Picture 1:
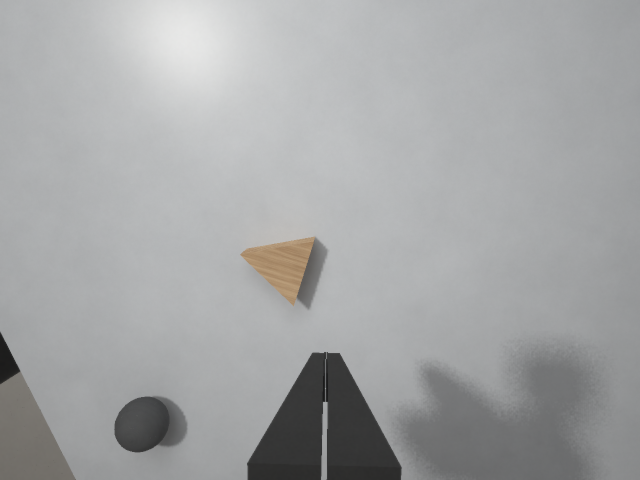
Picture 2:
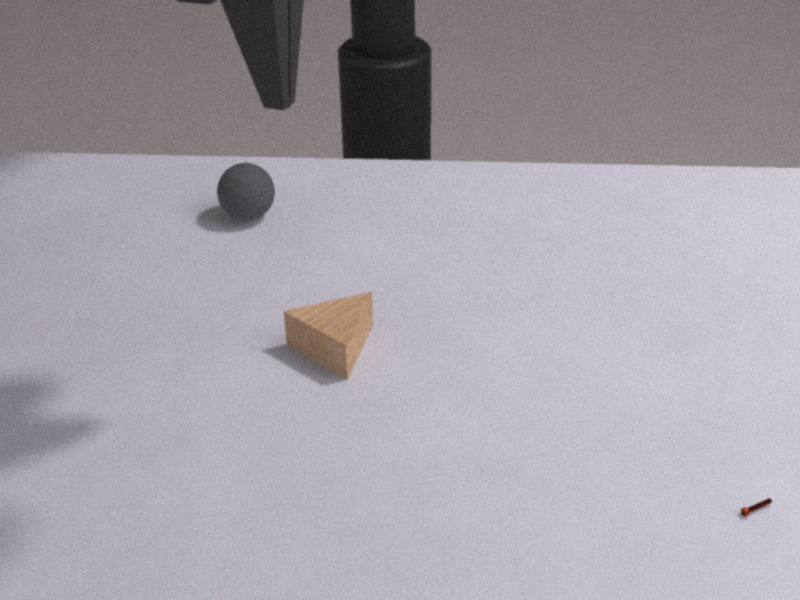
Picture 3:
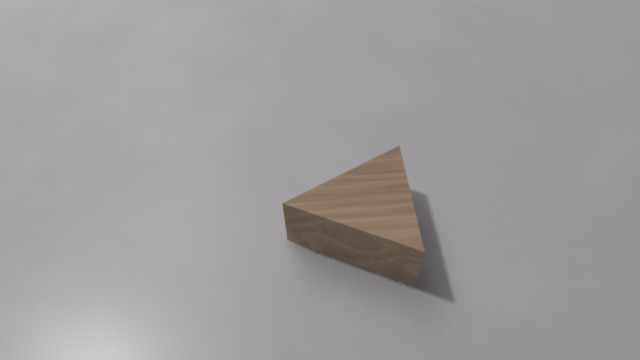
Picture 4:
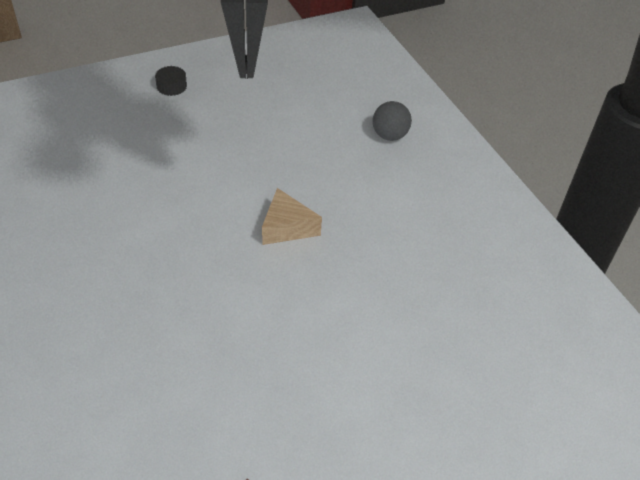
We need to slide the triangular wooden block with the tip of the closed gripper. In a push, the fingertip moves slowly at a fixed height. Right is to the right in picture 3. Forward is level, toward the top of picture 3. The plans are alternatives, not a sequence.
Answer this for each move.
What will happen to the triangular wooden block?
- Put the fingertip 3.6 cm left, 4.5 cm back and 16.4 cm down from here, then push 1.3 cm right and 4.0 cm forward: It slides, and turns counterclockwise by about 50° (seen from above).
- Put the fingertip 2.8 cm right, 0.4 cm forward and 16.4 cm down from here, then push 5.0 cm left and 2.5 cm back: It slides, and turns clockwise by about 20° (seen from above).
